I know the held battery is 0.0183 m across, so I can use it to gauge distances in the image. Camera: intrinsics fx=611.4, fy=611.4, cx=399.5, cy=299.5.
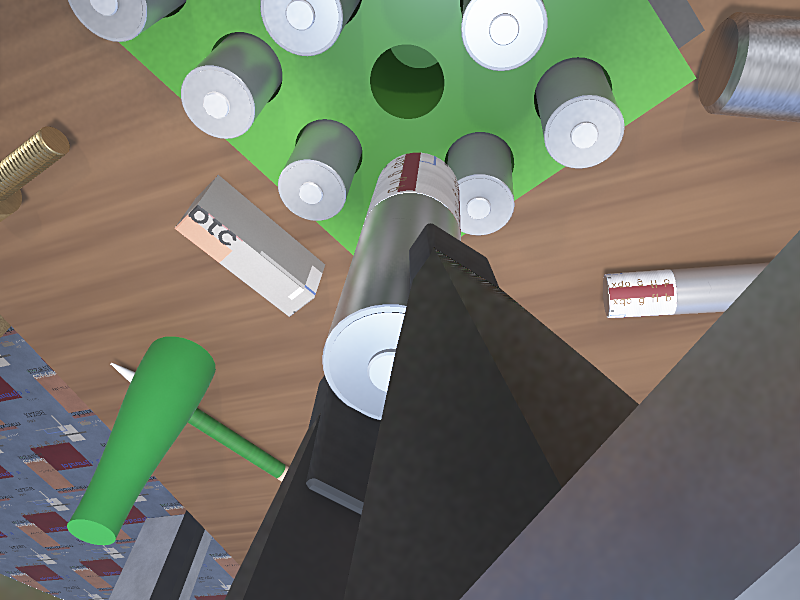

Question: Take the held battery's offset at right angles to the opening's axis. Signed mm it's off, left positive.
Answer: -8 mm
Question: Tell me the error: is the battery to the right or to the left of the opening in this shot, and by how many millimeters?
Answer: To the right, 8 millimeters
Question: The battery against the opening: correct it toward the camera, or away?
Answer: toward the camera
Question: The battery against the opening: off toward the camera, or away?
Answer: away
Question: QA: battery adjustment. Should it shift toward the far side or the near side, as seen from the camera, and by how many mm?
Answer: Near side, 6 mm
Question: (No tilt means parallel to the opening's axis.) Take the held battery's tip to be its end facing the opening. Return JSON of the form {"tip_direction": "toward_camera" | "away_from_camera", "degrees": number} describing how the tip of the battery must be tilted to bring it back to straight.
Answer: {"tip_direction": "toward_camera", "degrees": 10}
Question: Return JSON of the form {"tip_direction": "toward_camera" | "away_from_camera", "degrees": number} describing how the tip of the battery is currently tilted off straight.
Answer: {"tip_direction": "away_from_camera", "degrees": 10}
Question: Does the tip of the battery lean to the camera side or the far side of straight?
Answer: It leans to the far side, by 10°.
